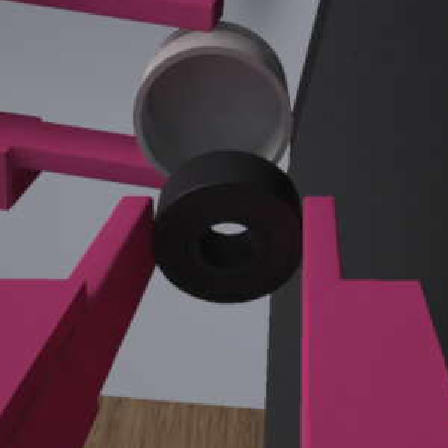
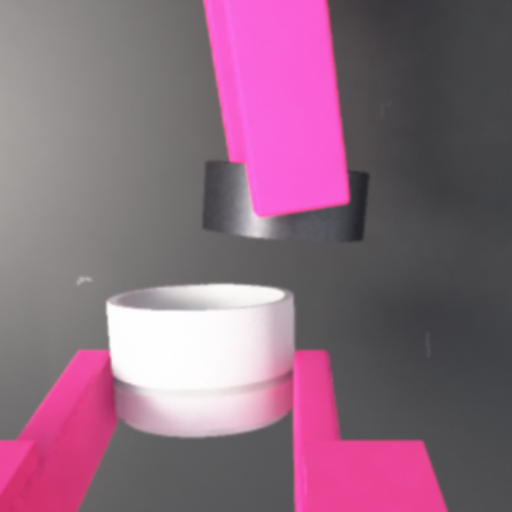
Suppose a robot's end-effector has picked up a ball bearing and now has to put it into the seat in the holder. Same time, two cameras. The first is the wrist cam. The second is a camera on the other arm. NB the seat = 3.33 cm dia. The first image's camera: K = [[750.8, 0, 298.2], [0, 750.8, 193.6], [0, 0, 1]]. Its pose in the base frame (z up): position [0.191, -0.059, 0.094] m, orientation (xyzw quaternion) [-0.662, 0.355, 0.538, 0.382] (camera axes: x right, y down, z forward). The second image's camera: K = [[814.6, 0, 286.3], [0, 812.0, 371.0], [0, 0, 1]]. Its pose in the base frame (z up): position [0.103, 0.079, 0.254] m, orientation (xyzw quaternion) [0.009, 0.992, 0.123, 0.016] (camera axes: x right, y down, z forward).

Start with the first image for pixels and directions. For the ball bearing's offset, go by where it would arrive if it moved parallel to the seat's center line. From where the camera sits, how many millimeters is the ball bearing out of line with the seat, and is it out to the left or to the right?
4.9 mm, to the right

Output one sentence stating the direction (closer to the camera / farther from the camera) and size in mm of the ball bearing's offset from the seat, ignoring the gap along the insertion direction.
The ball bearing is 16.8 mm farther from the camera.

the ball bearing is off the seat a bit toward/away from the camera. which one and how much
away, 16.8 mm

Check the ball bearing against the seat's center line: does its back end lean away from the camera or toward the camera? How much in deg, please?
away, 6°

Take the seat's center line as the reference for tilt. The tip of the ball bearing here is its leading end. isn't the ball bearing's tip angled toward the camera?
yes
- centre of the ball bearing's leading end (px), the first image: (229, 212)
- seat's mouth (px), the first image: (213, 123)
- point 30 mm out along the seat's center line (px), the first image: (208, 180)
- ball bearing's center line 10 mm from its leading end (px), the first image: (228, 237)
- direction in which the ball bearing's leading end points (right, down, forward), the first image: [-0.06, -0.54, 0.84]
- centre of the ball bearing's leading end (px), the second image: (282, 233)
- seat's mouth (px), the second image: (201, 296)
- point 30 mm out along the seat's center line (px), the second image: (193, 141)
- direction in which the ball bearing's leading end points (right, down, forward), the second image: [-0.07, 0.97, 0.23]
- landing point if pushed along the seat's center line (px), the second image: (284, 290)
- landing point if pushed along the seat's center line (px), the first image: (230, 189)
